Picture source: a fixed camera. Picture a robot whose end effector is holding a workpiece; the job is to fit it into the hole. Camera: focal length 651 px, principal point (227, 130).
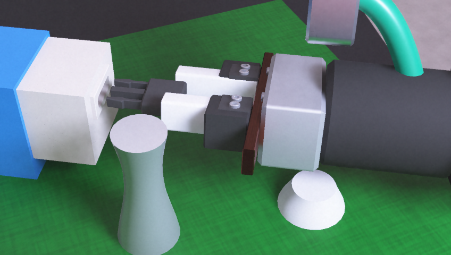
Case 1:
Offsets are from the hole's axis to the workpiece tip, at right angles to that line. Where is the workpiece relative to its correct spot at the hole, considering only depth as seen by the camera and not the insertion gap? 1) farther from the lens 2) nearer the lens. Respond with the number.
2
